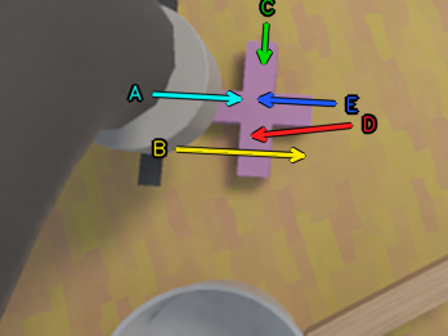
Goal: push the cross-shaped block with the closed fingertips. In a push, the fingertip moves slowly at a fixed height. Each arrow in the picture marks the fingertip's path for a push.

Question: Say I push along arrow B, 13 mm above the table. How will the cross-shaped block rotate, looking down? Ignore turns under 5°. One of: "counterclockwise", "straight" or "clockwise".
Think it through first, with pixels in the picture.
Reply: The push goes from (177, 149) to (302, 155).
In the picture, it goes mostly right.
The center of mass is at (258, 109).
The push's line passes below the center of mass.
Pushing right, below the center of mass, turns it counterclockwise.
Answer: counterclockwise
